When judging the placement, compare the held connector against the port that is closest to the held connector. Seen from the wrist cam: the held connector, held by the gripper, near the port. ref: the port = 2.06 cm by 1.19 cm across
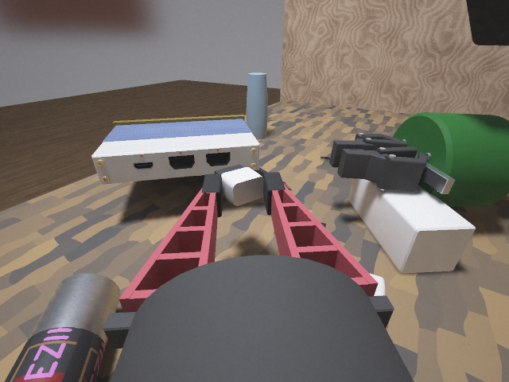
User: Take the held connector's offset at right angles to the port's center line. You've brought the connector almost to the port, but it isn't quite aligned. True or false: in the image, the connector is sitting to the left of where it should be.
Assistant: False
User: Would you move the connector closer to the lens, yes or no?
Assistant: No
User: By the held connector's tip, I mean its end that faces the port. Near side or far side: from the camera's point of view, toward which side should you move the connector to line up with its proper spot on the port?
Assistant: Far side
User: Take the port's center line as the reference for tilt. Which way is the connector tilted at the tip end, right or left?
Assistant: Left
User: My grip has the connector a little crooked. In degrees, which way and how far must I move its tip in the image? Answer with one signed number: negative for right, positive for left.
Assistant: -20°
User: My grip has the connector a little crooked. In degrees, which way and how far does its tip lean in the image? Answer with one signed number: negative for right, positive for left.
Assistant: 20°
